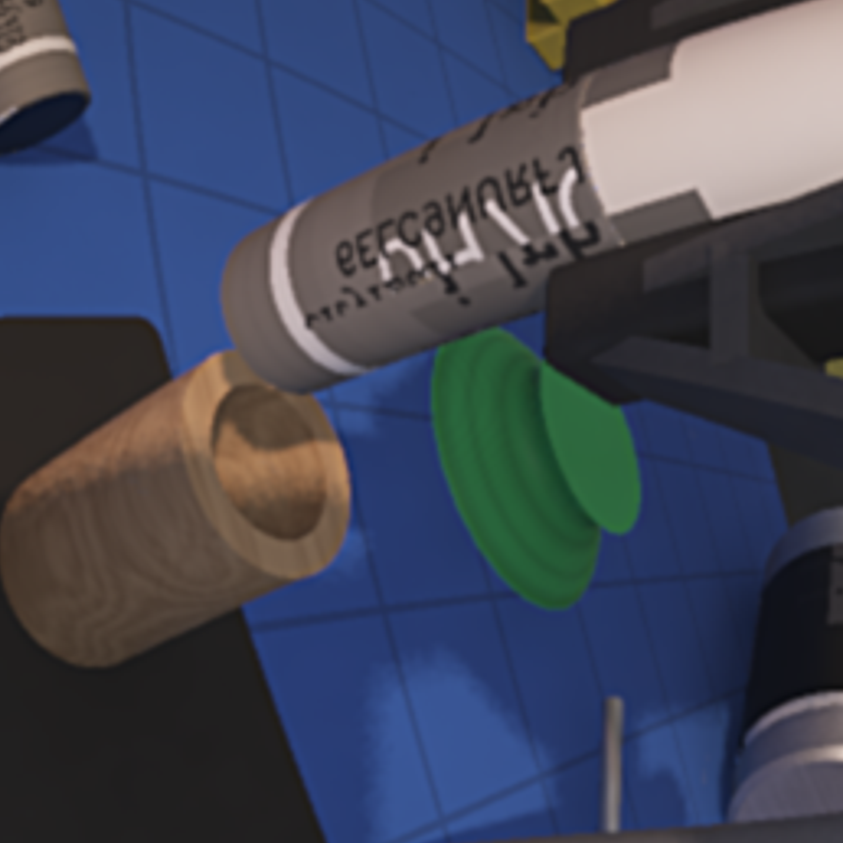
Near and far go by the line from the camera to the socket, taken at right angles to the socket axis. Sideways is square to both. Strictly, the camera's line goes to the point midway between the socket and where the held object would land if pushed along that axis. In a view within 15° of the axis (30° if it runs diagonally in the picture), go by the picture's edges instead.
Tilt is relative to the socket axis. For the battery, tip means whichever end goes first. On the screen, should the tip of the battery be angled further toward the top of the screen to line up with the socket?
No
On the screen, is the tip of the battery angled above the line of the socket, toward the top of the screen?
Yes
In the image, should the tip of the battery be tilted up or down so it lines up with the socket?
down
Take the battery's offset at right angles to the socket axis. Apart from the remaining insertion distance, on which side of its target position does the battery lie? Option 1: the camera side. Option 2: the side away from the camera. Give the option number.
1
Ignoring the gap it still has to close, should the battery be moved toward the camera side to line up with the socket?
No
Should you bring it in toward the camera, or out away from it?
Out away from it
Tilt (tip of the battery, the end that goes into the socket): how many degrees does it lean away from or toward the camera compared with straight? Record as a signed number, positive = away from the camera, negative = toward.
10.1°
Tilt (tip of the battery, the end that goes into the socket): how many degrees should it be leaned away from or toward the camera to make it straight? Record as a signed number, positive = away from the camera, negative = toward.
-10.1°
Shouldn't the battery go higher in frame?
No
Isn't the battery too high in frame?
Yes
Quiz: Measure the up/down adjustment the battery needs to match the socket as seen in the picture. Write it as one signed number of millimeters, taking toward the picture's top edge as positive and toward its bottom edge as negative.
-11 mm
